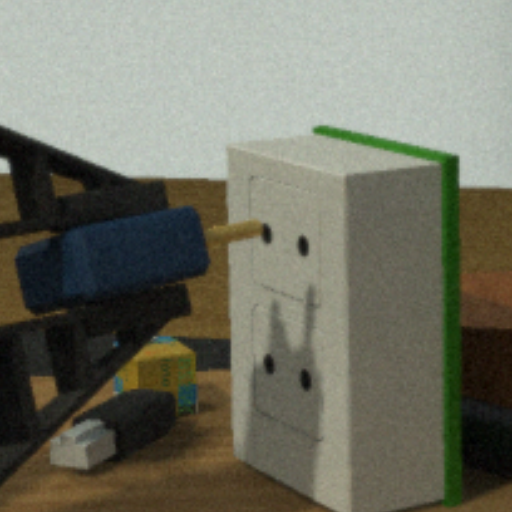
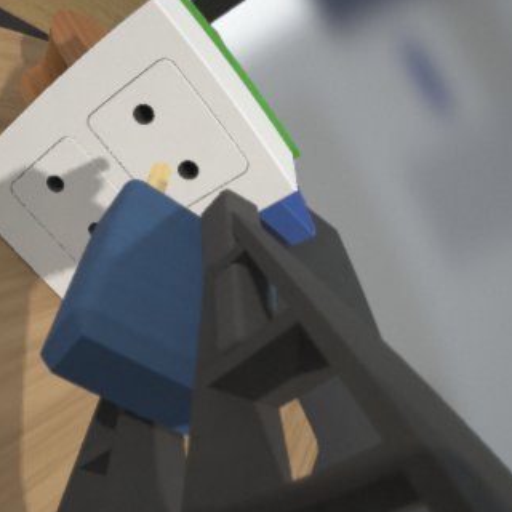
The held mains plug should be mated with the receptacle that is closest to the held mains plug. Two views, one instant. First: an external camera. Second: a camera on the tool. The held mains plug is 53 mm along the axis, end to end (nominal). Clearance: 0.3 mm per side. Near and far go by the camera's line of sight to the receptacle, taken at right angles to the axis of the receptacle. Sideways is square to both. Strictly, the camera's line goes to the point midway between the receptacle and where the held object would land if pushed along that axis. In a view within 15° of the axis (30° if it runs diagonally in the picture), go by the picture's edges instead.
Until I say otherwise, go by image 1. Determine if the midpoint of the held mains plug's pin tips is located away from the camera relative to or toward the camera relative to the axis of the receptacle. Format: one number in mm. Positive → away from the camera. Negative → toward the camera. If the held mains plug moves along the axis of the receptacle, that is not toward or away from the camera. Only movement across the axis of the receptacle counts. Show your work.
Image 1: tip at x=238, y=233, receptacle at x=284, y=240
Image 2: tip at x=196, y=191, receptacle at x=166, y=142
Let g be the gap along the axis, d the offset away from image 1's camera, and s the offset downward in image 1
s ≈ -3.2 mm
In image 1 it looks 11.1 mm out along the axis: 0.88 g + 0.48 d = 11.1
In image 2 it looks 11.6 mm across the axis (right is positive): -0.99 d - 0.16 s = 11.6
Solving: g = 18.7 mm, d = -11.2 mm
Answer: -11.2
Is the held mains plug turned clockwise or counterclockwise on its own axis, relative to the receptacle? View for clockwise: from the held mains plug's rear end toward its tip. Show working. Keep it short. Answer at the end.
Across its tip, its midline runs from x=236, y=225 to x=240, y=241
Matched to the receptacle, that would run from x=237, y=225 to x=238, y=241
So it's rolled about 17° counterclockwise
Answer: Counterclockwise
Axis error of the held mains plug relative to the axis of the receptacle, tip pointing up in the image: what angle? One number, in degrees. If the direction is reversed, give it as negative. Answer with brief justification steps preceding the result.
Tip at x=238, y=233
50 mm back along its center line: x=59, y=272
If it were straight, that would be at x=48, y=258
The difference has a component of 15.2 px down in the image
At about 4.33 px/mm, that's 15.2 / 4.33 = 3.5 mm
Its rear end leans asin(3.5 / 50) = 4° that way, so its tip points up in the image
Answer: 4
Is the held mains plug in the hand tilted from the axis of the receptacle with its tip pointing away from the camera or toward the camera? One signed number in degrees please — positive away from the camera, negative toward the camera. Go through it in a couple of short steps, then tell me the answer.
If it were straight, the held mains plug would be seen about 63° from end-on
It's seen about 57° from end-on
Its rear end leans 63 - 57 = 6° toward the camera, so its tip points away from the camera
Answer: 6
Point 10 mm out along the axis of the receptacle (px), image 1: x=250, y=244
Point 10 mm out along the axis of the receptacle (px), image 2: x=158, y=156
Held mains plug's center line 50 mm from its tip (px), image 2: x=159, y=379
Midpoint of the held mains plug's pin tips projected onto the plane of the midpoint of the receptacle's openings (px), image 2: x=206, y=161
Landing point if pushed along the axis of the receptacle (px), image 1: x=304, y=224
